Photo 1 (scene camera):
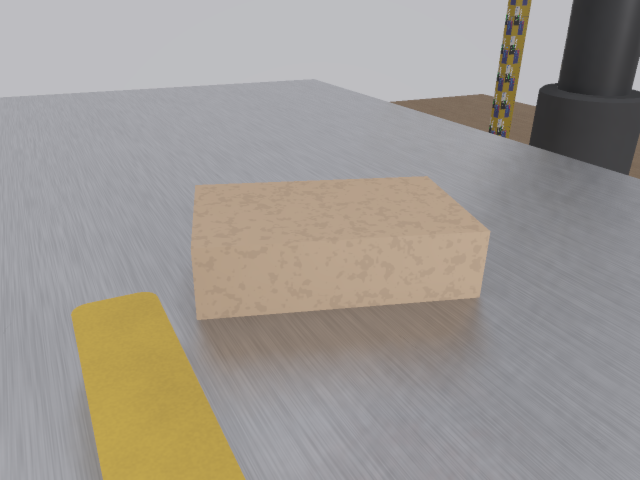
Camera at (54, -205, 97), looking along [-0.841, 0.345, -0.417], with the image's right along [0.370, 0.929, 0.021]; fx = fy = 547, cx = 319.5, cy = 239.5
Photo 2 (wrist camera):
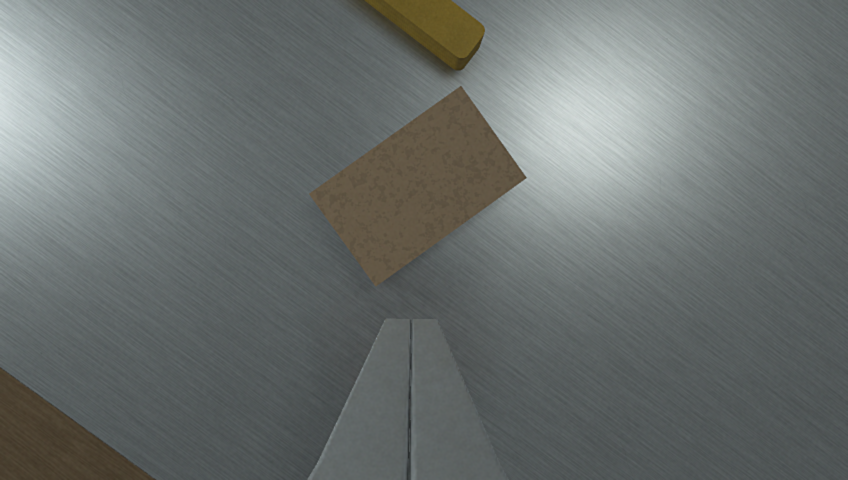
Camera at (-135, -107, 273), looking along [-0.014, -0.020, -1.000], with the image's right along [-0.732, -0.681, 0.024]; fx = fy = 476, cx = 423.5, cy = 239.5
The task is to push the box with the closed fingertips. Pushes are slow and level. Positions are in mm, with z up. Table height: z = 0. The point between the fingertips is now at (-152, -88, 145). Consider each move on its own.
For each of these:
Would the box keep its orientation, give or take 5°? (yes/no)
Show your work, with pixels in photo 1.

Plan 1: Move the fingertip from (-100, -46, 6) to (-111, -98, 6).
Center of mass: (328, 237)
Path: (537, 241) to (411, 249)
The line of the push goes through the center of mass.
That leaves almost no lever to turn it.
Answer: yes

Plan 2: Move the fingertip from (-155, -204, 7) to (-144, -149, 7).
Center of mass: (328, 237)
Path: (117, 239) to (262, 231)
Looking along the push, its line passes 22 mm left of the center of mass.
Pushing on the left turns it clockwise.
Answer: no
